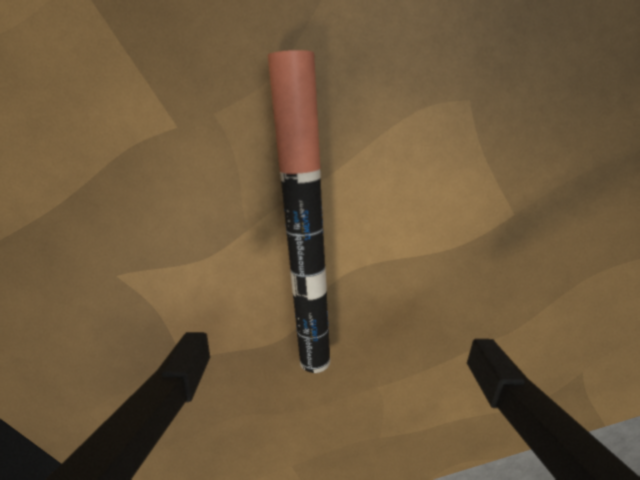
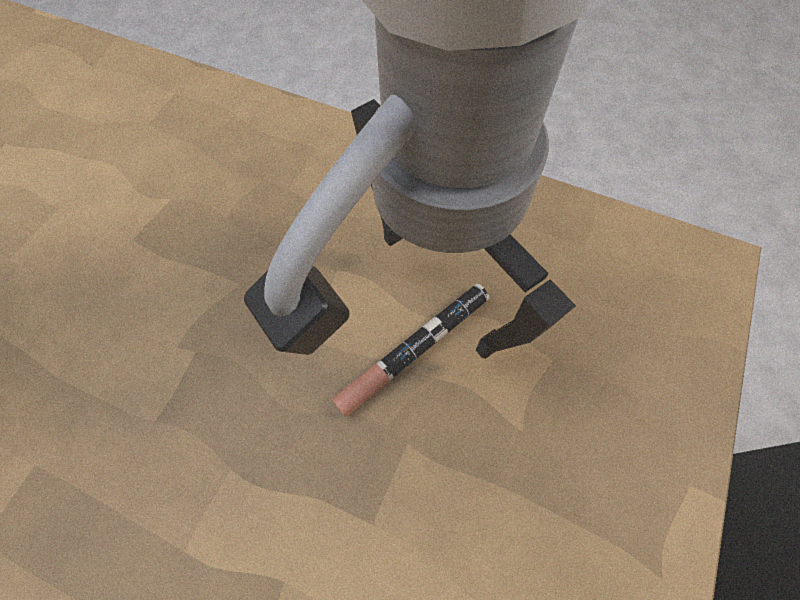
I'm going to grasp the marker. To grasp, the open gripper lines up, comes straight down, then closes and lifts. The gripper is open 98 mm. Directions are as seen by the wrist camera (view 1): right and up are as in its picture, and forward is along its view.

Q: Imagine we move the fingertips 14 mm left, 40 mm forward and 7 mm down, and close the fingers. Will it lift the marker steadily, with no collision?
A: Yes.

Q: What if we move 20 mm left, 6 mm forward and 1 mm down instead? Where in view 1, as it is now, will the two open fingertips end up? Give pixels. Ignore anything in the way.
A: (163, 343) and (411, 348)

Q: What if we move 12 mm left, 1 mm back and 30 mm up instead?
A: (177, 266) and (439, 272)

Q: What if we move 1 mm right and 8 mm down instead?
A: (213, 366) and (472, 372)

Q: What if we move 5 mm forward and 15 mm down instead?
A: (214, 378) and (462, 384)

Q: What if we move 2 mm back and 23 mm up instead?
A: (207, 285) and (471, 292)
